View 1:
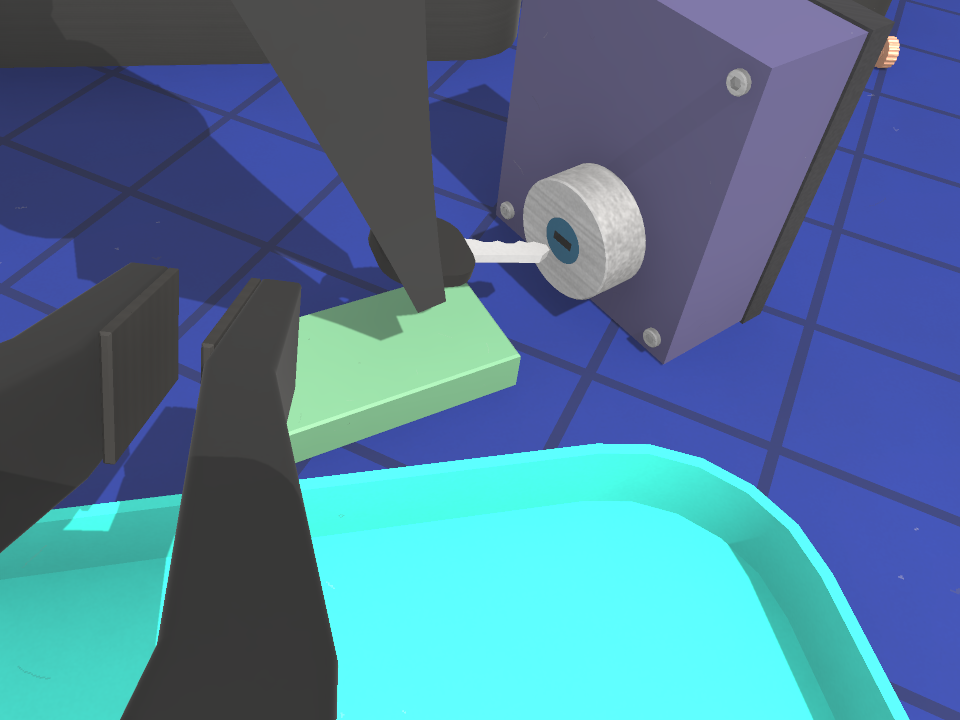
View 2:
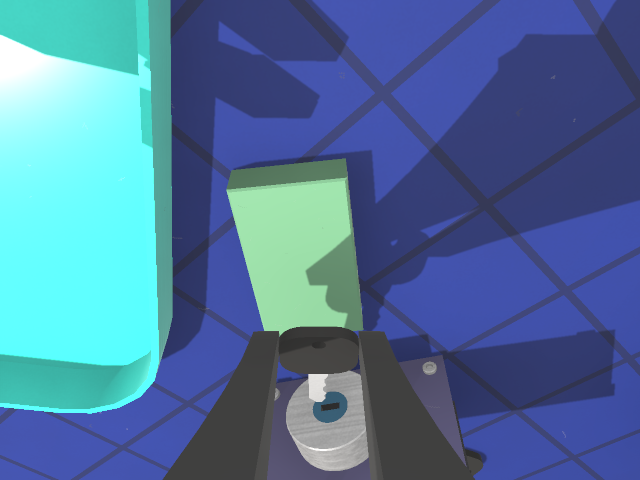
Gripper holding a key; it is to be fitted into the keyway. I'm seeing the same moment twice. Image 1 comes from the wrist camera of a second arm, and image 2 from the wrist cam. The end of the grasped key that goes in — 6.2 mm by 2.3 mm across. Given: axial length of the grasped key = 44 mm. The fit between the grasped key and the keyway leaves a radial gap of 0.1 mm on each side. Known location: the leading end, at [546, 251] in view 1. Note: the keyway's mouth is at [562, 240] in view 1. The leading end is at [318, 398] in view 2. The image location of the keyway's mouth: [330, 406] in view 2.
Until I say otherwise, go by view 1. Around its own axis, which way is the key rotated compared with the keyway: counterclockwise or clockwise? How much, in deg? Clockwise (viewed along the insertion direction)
clockwise, 1°

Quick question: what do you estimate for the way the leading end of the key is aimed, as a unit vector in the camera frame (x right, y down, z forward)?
[0.89, -0.05, 0.46]

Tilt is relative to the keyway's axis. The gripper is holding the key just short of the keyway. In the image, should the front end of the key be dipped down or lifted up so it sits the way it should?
up

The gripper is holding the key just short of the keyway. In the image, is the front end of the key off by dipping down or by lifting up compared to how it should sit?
down

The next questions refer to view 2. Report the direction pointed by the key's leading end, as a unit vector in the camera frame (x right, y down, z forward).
[0.00, 0.63, 0.78]

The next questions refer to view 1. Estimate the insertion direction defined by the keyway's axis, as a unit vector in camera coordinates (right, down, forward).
[0.80, -0.40, 0.45]

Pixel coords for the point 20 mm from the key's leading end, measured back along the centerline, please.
[472, 250]

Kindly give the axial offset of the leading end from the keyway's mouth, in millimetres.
7.1 mm

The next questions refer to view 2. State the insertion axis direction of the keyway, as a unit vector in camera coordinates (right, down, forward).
[0.27, 0.76, 0.59]

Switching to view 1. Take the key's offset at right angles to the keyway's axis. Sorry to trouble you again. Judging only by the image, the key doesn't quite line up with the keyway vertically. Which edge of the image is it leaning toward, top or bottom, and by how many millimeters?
Bottom, 0.7 mm

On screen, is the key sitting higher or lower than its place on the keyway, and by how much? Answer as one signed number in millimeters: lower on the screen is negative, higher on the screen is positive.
-0.7 mm

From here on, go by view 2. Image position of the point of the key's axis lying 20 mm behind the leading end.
[318, 371]

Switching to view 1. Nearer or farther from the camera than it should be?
nearer

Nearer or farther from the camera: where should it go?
farther

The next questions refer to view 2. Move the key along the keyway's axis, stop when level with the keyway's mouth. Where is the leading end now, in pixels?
[324, 410]

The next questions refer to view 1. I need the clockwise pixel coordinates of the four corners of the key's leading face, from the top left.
[546, 244], [549, 249], [546, 257], [543, 252]

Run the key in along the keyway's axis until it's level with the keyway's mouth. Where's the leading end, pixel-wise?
[568, 241]

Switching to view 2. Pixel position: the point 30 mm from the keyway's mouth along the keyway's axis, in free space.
[304, 349]

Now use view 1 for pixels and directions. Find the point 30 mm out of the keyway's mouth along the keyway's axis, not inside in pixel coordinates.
[465, 283]

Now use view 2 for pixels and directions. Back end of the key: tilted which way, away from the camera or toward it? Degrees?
Toward the camera, 18°

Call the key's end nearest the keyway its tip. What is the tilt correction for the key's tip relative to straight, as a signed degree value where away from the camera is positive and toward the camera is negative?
-18°
